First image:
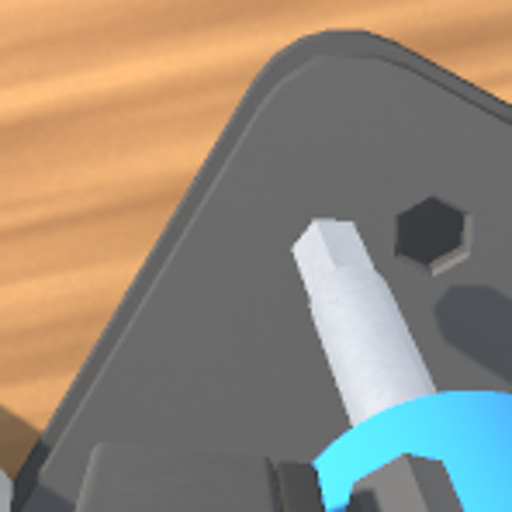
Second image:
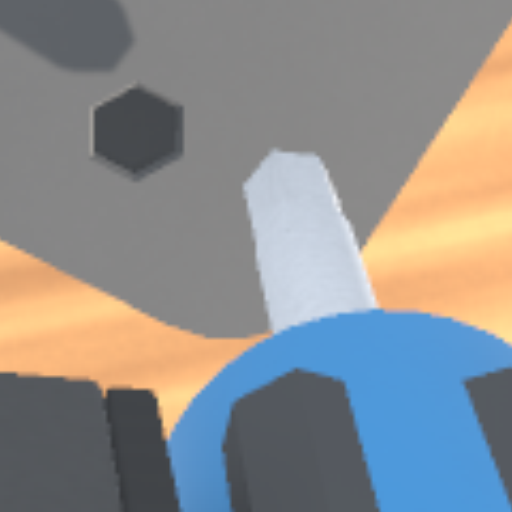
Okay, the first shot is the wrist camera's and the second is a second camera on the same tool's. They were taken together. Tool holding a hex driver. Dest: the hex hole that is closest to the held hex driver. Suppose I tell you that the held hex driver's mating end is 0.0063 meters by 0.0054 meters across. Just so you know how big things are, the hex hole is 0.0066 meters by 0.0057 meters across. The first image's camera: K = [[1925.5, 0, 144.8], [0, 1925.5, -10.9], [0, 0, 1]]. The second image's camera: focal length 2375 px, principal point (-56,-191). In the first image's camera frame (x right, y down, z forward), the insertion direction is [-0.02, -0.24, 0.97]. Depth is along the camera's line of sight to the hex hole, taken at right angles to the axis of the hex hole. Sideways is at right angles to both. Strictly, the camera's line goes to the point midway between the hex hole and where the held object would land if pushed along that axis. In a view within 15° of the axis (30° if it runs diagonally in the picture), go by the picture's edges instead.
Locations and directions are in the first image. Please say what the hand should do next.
Tilt the hex driver's rear end 2° to the left and 3° nearer to the camera, pivoting on its tip. Twist it 23° clockwise, as seen from its rear end. Shift the hex driver 8.6 mm to the right and 4.8 mm further from the camera. Then guide it straight in.
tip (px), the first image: (328,249)
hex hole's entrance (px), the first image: (433,236)
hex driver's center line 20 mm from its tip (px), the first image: (375,362)
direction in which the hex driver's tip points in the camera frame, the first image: [-0.08, -0.28, 0.96]
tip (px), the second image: (289,189)
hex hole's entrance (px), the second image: (135,132)
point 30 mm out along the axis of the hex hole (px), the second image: (185,327)
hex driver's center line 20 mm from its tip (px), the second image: (322,311)
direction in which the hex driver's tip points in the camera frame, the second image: [0.05, -0.20, 0.98]
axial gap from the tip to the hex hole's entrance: 6.6 mm
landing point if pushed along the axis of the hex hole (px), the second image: (274,151)
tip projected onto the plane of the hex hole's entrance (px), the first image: (320,220)
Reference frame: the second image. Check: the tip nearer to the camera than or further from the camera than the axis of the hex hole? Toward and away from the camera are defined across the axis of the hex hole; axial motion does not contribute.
further
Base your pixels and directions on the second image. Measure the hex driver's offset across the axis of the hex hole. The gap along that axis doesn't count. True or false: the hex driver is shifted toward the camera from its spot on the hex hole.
False
